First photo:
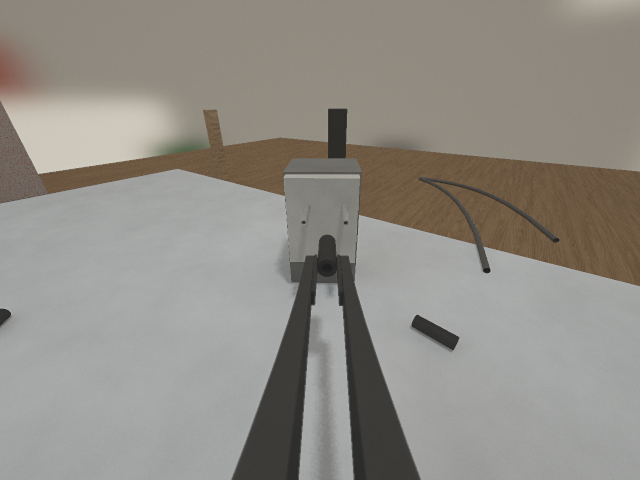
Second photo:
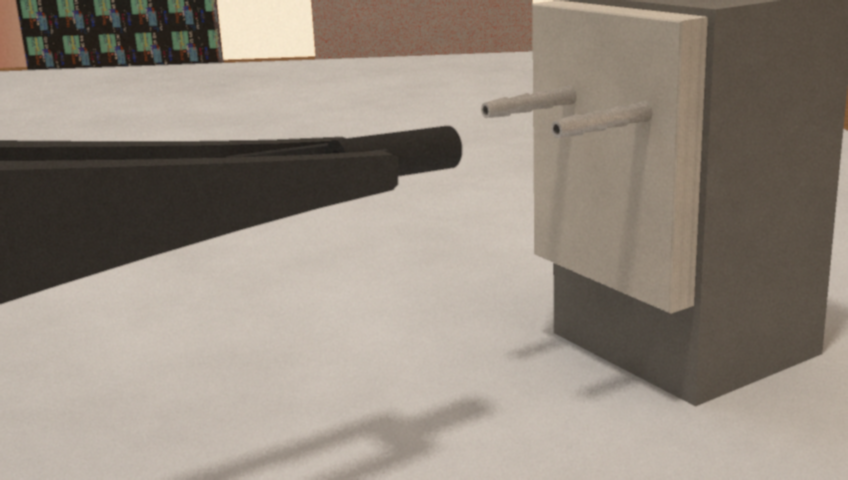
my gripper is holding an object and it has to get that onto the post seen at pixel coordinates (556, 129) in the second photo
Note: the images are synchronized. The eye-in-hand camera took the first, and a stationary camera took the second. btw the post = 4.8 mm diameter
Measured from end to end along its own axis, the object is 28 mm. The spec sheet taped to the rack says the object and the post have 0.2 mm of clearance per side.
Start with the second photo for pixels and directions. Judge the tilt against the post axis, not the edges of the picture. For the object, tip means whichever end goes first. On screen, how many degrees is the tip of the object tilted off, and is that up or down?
3°, down

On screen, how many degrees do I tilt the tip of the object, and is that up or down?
3°, up

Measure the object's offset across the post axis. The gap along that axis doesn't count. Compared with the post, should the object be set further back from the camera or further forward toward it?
Further forward

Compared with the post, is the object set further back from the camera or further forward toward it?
Further back

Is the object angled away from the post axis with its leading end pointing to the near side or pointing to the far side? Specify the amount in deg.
far side, 2°

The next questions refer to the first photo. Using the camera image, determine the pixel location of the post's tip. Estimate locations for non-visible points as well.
(345, 222)

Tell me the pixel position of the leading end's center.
(327, 241)

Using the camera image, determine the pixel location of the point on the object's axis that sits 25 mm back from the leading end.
(327, 264)

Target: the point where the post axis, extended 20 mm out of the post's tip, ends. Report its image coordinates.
(347, 237)

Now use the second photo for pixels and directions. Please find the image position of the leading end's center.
(450, 146)

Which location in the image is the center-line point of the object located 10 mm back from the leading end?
(412, 152)

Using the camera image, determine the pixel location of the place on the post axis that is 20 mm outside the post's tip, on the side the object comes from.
(481, 144)

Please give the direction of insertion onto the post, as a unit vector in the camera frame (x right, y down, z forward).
[0.84, -0.21, 0.50]

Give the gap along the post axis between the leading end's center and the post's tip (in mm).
20.2 mm

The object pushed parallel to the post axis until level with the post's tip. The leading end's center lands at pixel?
(524, 132)

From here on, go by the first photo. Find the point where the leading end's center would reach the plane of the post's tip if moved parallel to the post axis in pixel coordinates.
(327, 226)
